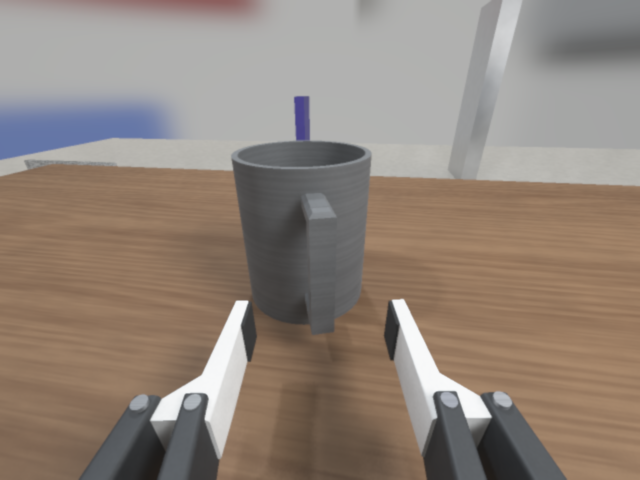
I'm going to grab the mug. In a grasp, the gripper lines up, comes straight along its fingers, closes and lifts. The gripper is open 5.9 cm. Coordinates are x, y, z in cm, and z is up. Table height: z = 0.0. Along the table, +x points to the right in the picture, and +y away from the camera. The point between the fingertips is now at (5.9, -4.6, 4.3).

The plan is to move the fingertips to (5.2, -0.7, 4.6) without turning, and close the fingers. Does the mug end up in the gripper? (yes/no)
yes

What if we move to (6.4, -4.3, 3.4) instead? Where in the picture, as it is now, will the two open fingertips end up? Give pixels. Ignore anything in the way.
(270, 328) and (394, 327)

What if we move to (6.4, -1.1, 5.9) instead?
(274, 250) and (385, 249)

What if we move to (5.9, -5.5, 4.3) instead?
(250, 334) and (390, 333)

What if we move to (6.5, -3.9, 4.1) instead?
(272, 311) and (396, 310)
